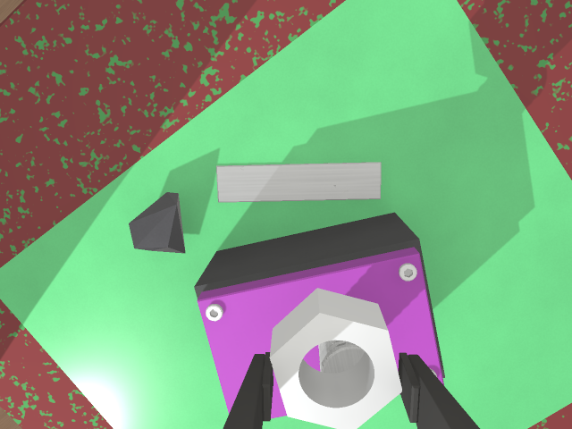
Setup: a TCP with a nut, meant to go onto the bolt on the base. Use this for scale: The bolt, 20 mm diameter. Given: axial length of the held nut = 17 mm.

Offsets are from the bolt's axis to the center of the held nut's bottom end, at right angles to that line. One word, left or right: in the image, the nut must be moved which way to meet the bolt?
right
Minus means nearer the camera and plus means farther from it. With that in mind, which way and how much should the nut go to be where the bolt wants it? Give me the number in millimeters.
+12.9 mm
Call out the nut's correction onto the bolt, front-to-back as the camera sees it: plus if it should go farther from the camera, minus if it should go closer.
+12.9 mm
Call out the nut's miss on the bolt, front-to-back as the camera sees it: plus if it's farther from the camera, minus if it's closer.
-12.9 mm
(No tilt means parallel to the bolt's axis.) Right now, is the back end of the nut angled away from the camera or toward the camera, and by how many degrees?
Away from the camera, 2.8 degrees
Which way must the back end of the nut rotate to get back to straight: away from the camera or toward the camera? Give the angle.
Toward the camera, 2.8°
